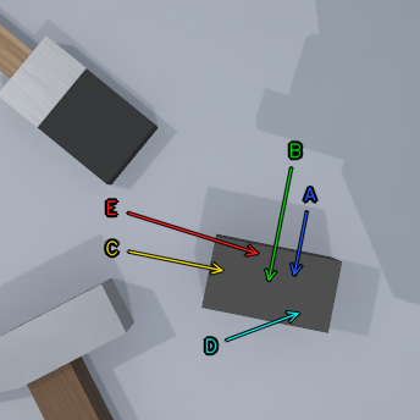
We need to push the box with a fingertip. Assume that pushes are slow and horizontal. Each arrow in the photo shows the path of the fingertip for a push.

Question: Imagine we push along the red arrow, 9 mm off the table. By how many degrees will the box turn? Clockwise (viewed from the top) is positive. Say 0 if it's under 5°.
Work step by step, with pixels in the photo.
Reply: The push goes from (128, 213) to (256, 253).
In the photo, it goes mostly right.
The center of mass is at (269, 281).
The push's line passes above the center of mass.
Pushing right, above the center of mass, turns it clockwise.
Answer: 17
